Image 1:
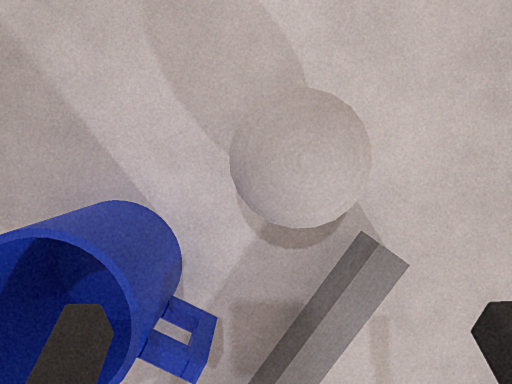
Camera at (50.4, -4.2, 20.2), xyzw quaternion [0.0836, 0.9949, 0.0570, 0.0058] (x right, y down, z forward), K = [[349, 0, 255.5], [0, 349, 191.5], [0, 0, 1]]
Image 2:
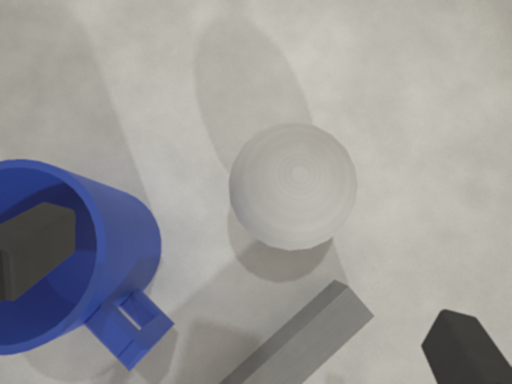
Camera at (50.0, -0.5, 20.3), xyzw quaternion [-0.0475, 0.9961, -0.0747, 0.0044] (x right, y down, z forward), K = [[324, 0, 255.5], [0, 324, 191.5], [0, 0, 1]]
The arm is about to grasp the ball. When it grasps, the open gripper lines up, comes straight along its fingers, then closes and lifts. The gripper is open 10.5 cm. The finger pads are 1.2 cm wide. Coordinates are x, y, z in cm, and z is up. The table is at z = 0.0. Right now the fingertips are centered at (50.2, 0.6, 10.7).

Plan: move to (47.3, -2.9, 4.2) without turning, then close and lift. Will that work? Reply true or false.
true

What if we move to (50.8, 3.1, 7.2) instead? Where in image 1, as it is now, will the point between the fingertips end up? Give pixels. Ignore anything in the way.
(276, 337)

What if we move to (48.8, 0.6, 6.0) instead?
(313, 259)
